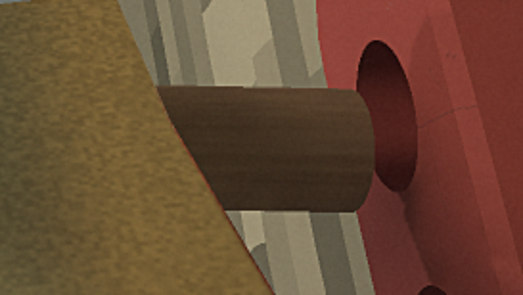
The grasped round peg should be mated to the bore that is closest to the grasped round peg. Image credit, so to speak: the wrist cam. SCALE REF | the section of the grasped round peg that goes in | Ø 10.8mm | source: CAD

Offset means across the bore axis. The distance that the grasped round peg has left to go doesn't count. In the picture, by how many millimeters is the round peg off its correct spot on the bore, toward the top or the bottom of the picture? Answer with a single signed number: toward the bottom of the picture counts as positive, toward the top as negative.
+2.6 mm

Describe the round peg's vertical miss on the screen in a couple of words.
Too far down

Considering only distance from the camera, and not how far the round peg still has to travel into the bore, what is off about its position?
It is too close to the camera

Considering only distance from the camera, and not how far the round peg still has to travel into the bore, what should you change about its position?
Move it farther from the camera

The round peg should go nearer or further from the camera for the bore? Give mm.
Further, 2.0 mm.

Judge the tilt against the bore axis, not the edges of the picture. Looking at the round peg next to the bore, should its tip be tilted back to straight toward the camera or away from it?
Its tip should be tilted back toward the camera.

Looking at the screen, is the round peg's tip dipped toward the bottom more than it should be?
Yes

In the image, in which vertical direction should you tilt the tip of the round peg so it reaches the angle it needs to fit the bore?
Up
